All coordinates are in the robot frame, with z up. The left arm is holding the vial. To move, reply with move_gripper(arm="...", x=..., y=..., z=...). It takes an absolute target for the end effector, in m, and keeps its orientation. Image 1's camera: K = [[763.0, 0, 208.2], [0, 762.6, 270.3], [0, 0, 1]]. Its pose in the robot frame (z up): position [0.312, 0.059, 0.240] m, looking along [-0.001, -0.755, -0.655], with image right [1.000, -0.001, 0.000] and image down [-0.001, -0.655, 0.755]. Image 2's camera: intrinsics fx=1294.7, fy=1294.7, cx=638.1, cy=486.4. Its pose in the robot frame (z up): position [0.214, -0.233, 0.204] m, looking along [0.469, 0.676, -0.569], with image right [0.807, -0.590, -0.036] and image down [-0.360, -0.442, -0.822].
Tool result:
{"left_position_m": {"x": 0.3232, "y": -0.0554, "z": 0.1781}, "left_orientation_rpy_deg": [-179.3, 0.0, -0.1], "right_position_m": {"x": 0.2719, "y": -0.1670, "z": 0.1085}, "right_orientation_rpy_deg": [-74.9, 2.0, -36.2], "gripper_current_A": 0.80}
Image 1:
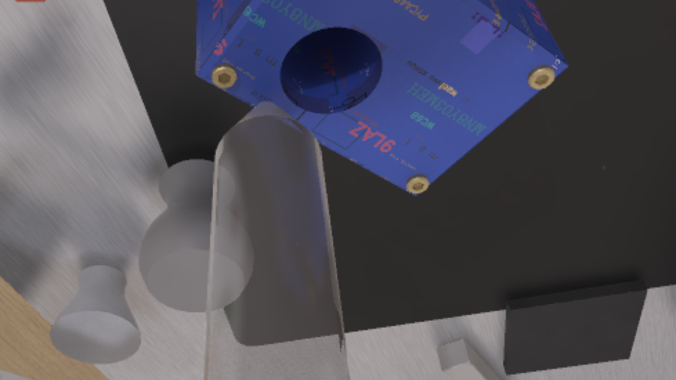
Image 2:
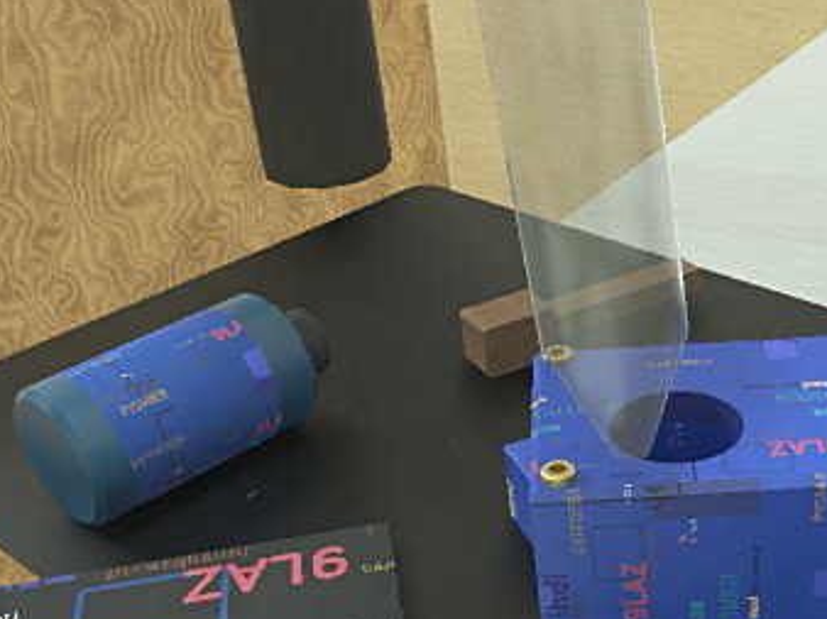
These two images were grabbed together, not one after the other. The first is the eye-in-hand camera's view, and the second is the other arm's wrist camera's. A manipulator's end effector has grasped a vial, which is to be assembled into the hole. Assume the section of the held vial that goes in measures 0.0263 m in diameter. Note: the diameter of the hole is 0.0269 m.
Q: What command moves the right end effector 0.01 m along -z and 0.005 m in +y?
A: move_gripper(arm="right", x=0.2719, y=-0.1620, z=0.0985)

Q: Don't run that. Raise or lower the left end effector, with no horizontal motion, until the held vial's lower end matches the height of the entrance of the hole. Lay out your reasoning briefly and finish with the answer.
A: Now at {"x": 0.3232, "y": -0.0554, "z": 0.1781}
Move by {"x": 0.0000, "y": 0.0000, "z": -0.0052}
x: 0.3232 + 0.0000 = 0.3232
y: -0.0554 + 0.0000 = -0.0554
z: 0.1781 - 0.0052 = 0.1729
Answer: move_gripper(arm="left", x=0.3232, y=-0.0554, z=0.1729)
